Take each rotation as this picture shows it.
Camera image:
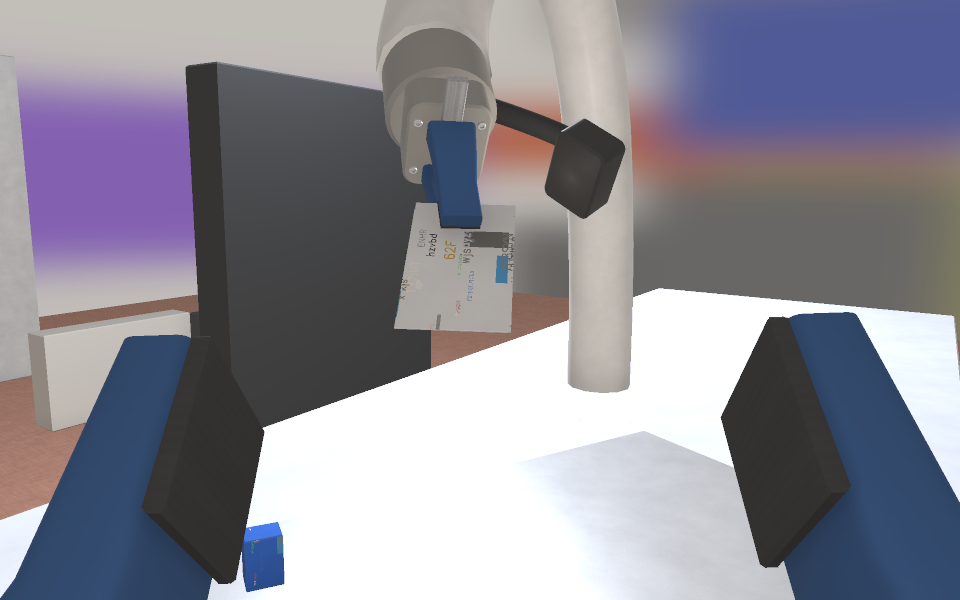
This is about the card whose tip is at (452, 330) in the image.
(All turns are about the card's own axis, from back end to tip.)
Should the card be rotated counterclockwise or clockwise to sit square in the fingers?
clockwise
